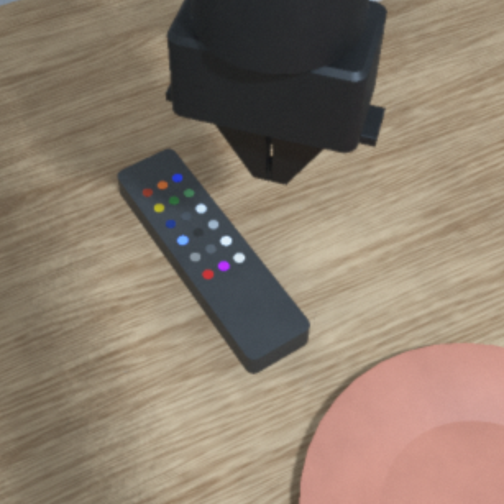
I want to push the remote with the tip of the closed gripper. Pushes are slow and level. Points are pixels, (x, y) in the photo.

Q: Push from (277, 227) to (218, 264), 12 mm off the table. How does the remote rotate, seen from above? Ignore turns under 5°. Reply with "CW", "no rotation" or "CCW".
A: CW
